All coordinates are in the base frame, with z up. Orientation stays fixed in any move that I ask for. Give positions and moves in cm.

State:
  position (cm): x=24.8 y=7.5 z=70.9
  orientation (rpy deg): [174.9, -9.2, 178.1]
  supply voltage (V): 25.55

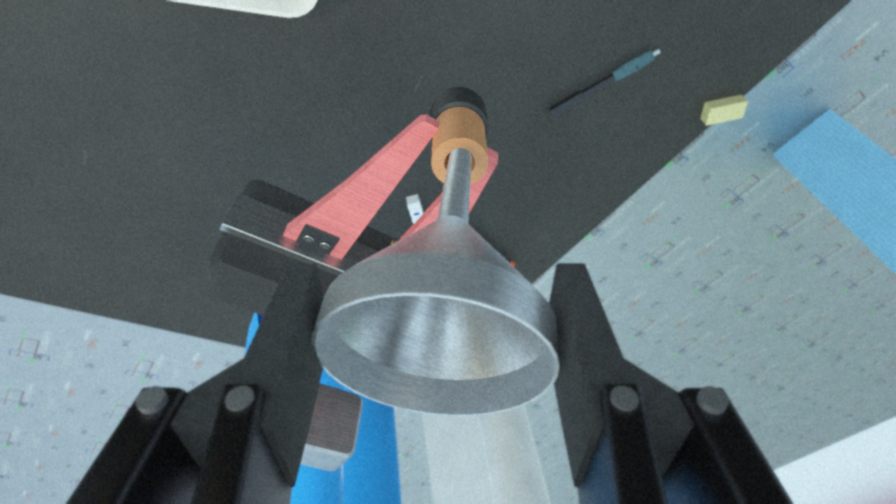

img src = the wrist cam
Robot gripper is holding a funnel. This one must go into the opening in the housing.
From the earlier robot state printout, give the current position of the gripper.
x=24.8 y=7.5 z=70.9
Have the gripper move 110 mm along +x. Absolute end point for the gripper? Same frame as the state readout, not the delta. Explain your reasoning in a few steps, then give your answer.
Now at x=24.8 y=7.5 z=70.9
Move by x=11.0 y=0.0 z=0.0
x: 24.8 + 11.0 = 35.8
y: 7.5 + 0.0 = 7.5
z: 70.9 + 0.0 = 70.9
=> x=35.8 y=7.5 z=70.9
